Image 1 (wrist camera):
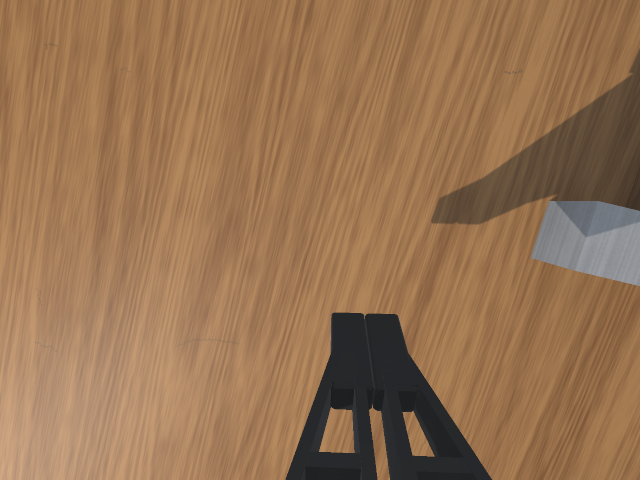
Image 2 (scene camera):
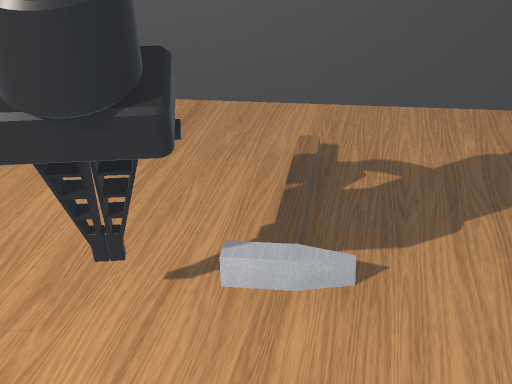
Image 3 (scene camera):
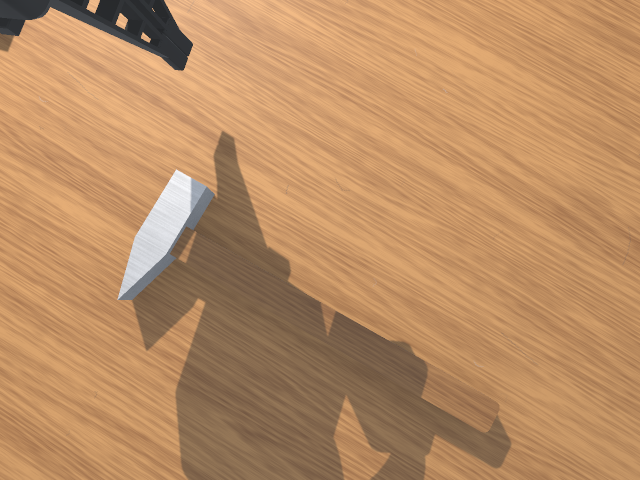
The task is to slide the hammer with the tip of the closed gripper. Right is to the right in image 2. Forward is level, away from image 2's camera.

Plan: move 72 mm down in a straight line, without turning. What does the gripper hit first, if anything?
The table
